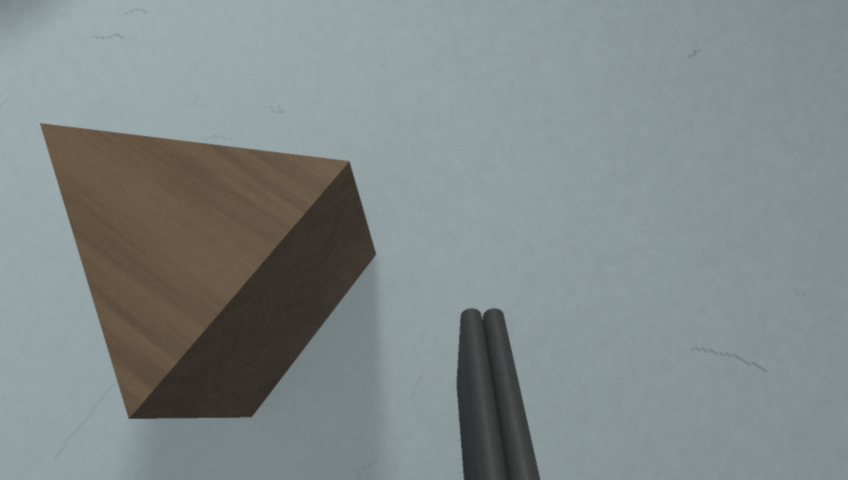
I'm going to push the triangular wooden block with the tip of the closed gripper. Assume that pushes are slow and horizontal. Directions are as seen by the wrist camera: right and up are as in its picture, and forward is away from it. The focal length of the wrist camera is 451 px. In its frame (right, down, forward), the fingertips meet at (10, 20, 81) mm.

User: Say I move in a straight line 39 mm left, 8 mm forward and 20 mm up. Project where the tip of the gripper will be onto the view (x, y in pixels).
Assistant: (276, 237)

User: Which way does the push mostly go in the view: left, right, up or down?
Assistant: left

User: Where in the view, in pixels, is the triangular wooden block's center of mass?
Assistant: (232, 266)

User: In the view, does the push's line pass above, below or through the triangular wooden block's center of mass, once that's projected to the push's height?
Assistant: Above it

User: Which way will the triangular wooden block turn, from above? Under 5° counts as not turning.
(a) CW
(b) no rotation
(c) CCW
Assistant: c

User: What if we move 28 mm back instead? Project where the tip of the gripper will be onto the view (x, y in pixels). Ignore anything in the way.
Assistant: (506, 404)

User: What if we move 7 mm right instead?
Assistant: (515, 348)

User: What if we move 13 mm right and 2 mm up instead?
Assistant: (547, 337)
